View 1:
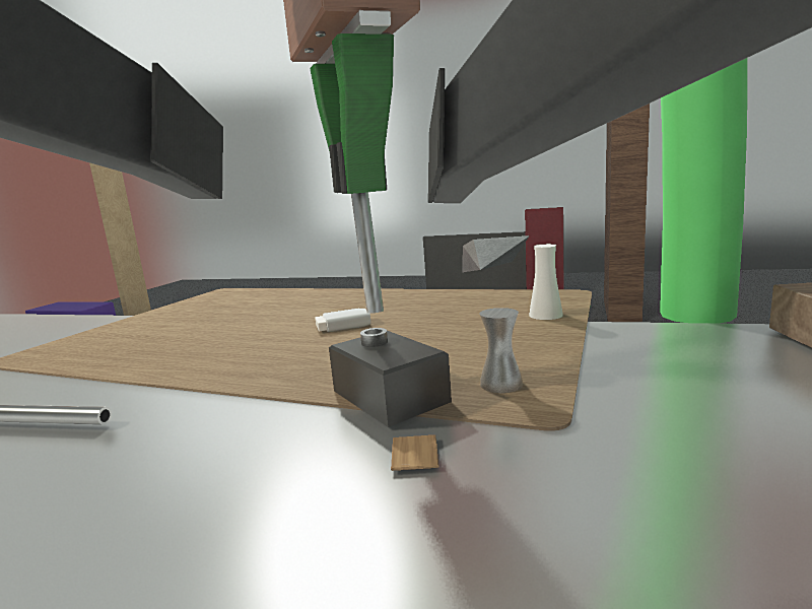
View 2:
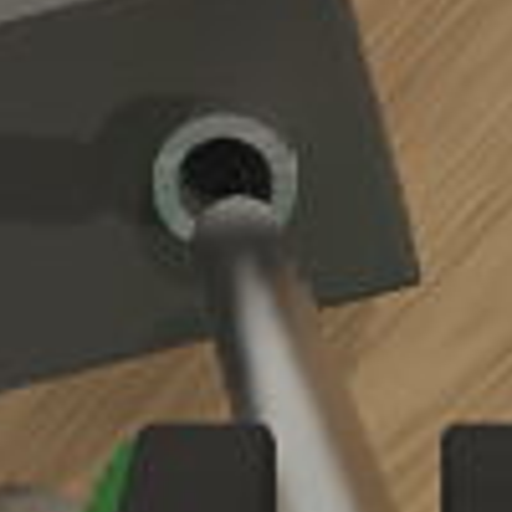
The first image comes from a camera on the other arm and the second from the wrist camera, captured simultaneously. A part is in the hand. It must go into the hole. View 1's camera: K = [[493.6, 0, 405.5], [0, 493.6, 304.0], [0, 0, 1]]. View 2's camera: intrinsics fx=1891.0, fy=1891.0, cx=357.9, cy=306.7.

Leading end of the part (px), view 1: (375, 311)
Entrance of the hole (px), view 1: (373, 331)
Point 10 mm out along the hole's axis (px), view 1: (371, 315)
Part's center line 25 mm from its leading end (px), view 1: (369, 269)
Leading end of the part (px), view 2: (238, 243)
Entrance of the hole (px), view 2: (224, 184)
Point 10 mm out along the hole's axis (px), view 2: (222, 213)
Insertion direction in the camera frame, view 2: [-0.04, -0.36, 0.93]
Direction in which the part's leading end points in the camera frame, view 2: [-0.17, -0.36, 0.92]
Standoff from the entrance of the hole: 11.4 mm
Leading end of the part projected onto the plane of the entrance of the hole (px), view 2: (241, 208)
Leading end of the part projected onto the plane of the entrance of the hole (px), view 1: (377, 330)
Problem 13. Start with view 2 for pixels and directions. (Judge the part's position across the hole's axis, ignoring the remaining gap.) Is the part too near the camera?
No
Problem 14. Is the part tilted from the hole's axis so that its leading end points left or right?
Left
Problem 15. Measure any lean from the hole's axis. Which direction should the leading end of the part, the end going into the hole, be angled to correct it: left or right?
right
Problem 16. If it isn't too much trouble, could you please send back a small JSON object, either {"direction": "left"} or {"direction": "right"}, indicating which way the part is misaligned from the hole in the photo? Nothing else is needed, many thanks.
{"direction": "right"}
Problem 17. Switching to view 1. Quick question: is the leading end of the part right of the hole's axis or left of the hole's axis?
Right
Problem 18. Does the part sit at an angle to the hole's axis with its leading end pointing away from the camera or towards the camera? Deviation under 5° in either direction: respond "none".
Towards
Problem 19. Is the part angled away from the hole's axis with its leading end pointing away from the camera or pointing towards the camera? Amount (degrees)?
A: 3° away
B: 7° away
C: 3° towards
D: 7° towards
D
